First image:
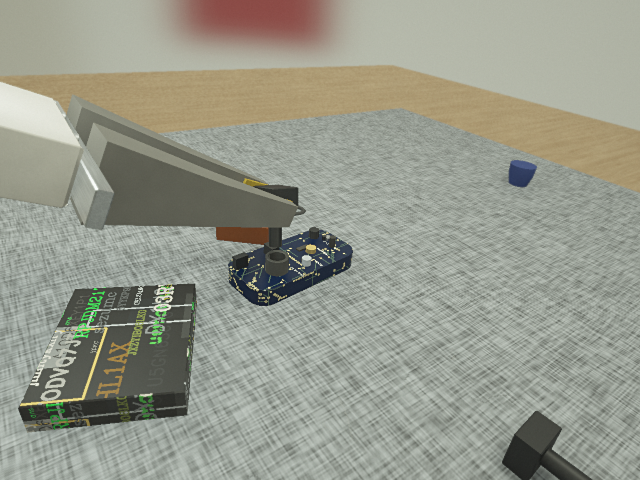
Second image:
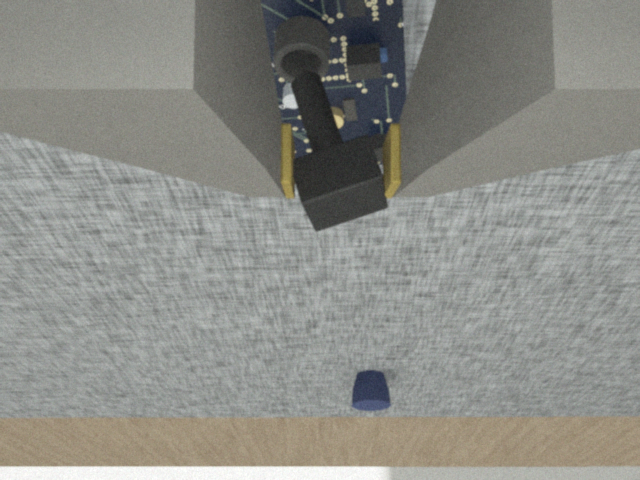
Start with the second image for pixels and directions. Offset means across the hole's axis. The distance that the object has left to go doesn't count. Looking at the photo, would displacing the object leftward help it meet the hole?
Yes
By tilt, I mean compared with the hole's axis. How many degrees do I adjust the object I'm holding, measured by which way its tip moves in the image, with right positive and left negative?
17°
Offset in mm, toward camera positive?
0.9 mm
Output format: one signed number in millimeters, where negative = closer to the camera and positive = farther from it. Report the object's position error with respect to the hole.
-0.9
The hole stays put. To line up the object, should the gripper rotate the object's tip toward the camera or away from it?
Rotate the tip 8° away from the camera.
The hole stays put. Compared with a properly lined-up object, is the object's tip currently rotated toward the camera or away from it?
The tip is rotated 8° toward the camera.
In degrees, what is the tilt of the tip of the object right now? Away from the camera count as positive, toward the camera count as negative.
-8°
